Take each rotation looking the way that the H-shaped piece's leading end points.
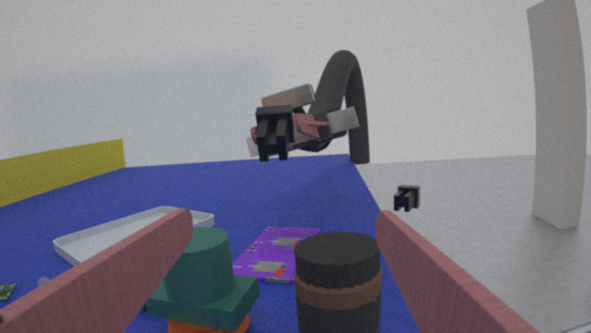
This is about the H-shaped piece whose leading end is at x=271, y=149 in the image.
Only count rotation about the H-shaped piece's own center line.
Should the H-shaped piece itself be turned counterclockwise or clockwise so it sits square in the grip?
clockwise
